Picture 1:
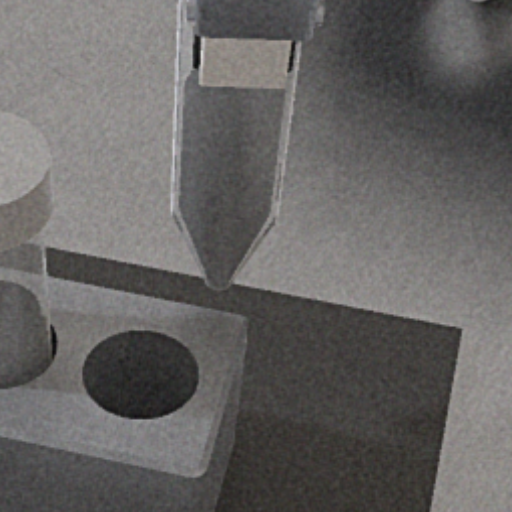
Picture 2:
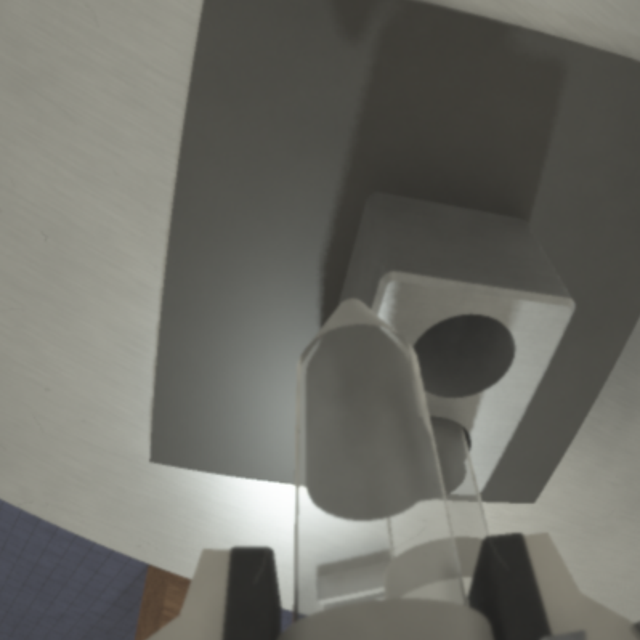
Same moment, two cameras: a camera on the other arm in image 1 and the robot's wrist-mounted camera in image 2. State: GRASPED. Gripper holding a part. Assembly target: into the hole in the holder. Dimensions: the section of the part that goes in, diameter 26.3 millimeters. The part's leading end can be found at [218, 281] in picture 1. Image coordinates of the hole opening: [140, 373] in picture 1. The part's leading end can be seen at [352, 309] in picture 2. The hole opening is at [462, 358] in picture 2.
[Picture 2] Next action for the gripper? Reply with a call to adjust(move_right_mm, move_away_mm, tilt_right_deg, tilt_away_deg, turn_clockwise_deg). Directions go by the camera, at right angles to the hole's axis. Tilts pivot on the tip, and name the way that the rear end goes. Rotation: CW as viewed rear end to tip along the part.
adjust(25.2, 25.2, 0, 0, 0)

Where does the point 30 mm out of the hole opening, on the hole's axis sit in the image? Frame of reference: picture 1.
[142, 282]

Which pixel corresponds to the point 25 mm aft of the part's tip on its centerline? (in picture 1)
[225, 203]

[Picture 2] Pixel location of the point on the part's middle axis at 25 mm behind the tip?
[358, 376]

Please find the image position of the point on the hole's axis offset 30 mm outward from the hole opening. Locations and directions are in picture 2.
[486, 437]

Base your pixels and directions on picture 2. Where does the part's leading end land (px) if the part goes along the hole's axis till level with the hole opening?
[351, 303]

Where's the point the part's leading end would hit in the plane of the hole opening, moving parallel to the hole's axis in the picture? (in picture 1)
[217, 289]

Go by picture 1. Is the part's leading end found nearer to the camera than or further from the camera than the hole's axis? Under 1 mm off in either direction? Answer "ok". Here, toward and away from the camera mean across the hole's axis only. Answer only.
further

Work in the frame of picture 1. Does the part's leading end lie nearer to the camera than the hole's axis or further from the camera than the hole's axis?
further
